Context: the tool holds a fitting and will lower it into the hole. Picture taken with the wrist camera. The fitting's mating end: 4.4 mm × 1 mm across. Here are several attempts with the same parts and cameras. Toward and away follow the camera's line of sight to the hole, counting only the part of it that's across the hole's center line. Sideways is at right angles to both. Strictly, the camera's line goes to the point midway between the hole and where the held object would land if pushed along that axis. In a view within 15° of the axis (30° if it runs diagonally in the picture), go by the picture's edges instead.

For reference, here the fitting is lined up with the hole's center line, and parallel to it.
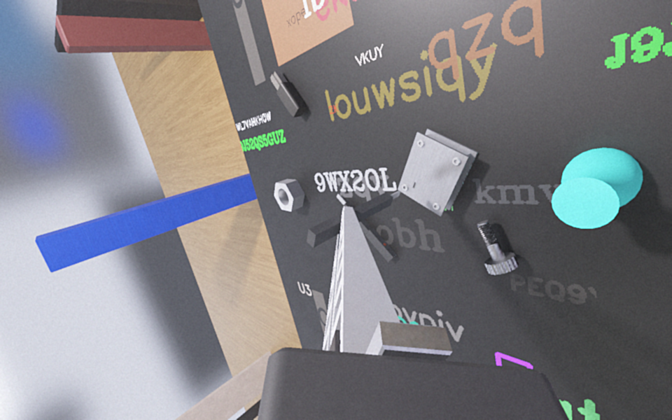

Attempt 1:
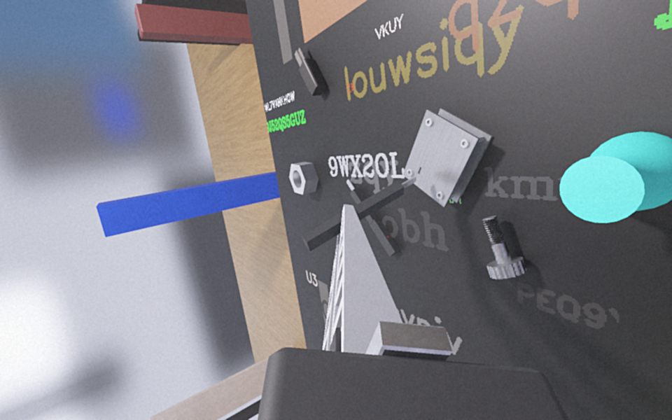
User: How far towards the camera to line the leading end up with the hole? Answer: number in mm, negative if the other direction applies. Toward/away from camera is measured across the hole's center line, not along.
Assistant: -4.2

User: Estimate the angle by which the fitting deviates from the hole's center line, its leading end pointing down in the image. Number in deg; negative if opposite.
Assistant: -15

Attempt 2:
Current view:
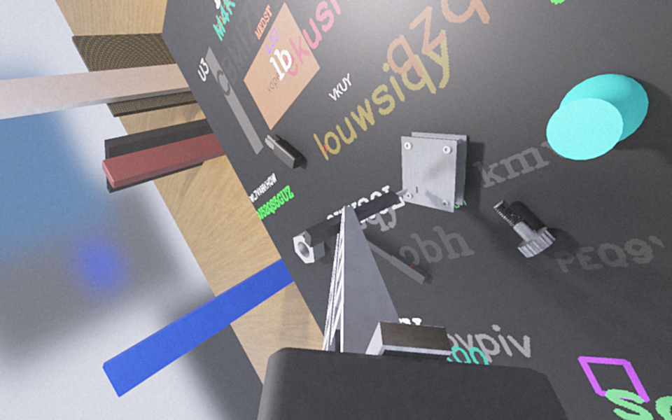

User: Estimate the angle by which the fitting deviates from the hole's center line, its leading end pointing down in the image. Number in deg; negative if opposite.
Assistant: +4

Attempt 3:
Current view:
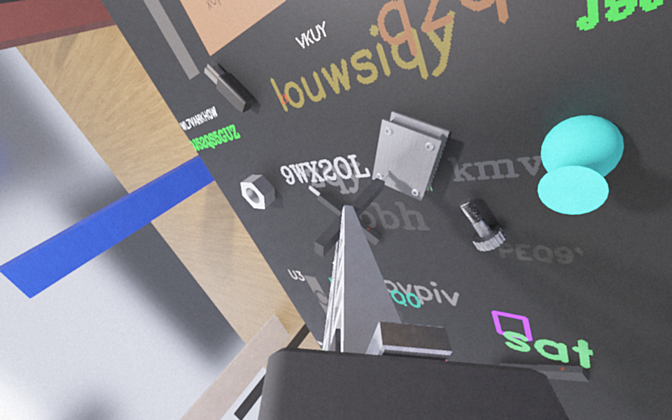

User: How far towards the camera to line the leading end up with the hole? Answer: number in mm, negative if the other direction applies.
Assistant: +0.1

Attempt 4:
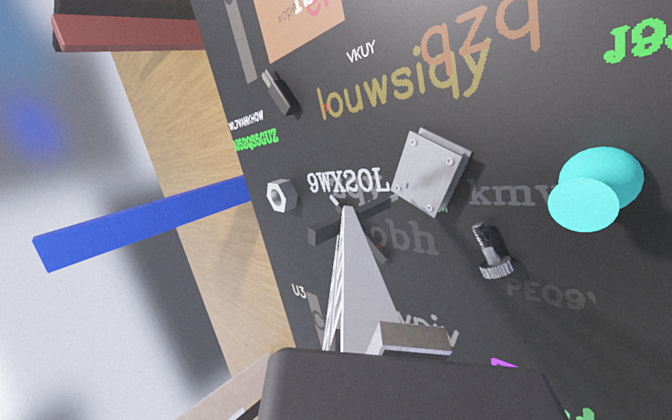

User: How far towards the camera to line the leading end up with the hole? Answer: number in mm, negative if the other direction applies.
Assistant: +4.4

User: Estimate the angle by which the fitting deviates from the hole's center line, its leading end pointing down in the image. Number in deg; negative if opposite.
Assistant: +1

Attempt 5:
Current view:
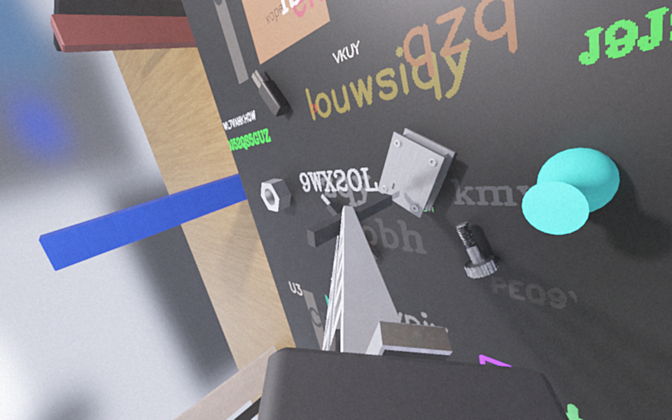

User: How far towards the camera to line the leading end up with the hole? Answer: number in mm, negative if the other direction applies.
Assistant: -4.7

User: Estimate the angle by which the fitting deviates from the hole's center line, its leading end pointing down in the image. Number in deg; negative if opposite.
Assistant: +1

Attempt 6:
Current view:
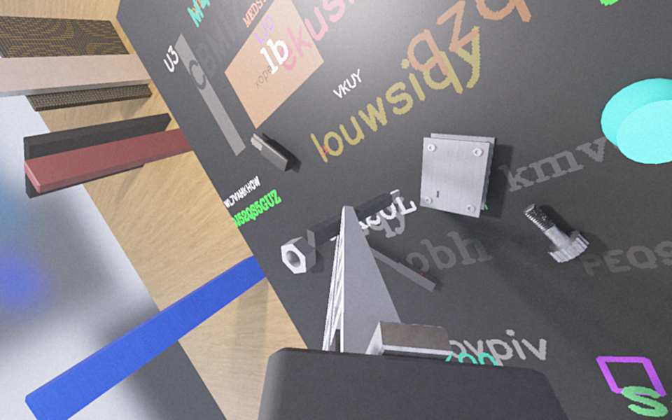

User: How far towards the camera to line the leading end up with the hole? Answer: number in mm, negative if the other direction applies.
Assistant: +17.3

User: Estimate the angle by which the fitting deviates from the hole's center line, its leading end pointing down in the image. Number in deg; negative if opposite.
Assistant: +8

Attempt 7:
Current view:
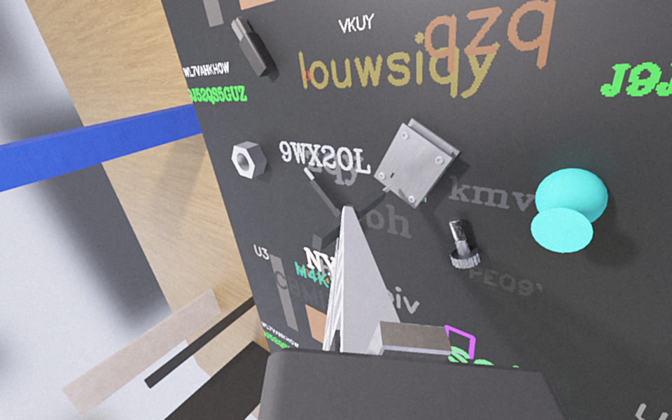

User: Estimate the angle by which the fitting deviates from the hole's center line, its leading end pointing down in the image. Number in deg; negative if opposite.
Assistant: 0
